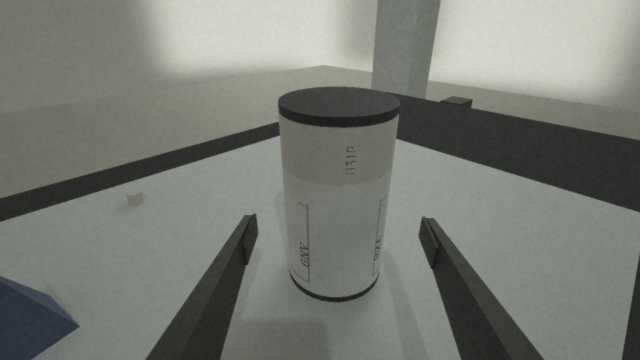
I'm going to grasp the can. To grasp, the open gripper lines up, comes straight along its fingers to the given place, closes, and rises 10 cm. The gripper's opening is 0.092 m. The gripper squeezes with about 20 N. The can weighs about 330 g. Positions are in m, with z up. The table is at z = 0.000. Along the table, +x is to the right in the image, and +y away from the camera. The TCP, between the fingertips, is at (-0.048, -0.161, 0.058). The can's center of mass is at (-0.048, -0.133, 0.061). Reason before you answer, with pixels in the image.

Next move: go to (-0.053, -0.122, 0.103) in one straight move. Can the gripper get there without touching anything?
Path of the gripper's tip: (338, 224) to (327, 126)
Height above the table: 0.058 m to 0.103 m
Nothing is in the way.
Answer: Yes
